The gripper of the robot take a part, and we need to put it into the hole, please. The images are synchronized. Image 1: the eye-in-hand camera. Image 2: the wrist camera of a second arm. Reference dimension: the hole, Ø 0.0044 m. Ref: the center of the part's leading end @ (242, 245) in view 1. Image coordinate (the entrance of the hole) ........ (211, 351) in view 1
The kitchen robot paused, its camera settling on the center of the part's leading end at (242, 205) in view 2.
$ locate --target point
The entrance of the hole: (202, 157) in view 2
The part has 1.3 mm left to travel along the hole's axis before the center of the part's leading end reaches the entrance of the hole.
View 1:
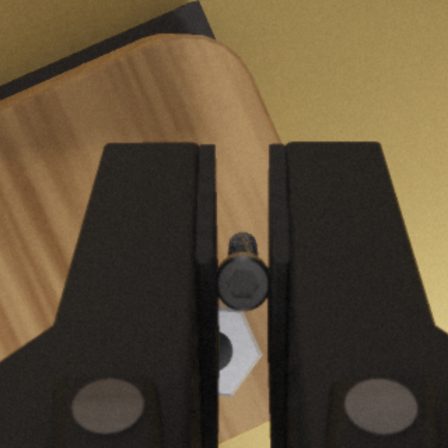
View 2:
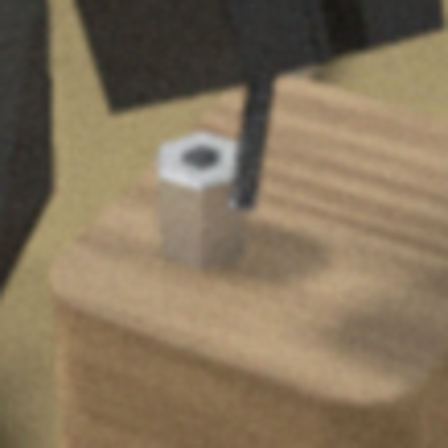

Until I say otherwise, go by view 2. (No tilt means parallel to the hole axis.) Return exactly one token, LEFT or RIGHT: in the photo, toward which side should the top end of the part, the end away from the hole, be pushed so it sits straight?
LEFT
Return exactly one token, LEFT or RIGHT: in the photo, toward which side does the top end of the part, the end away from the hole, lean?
RIGHT
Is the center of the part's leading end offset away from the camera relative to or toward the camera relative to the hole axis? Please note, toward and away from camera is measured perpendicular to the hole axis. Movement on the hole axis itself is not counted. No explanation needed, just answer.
Toward
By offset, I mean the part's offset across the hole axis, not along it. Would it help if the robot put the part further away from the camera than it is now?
Yes
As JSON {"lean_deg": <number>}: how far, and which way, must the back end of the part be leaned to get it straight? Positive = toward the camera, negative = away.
{"lean_deg": 2}
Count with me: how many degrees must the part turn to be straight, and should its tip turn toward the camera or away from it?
2 degrees, away from the camera.
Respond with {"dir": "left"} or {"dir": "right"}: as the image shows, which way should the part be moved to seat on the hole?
{"dir": "left"}
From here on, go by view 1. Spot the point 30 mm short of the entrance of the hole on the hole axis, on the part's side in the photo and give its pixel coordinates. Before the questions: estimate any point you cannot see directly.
(247, 440)
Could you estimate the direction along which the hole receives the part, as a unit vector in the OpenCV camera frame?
[-0.08, -0.03, 1.00]
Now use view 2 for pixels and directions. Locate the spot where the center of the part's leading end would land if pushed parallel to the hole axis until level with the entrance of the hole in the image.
(242, 216)
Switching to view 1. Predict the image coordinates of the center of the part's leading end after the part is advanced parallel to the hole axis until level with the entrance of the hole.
(241, 243)
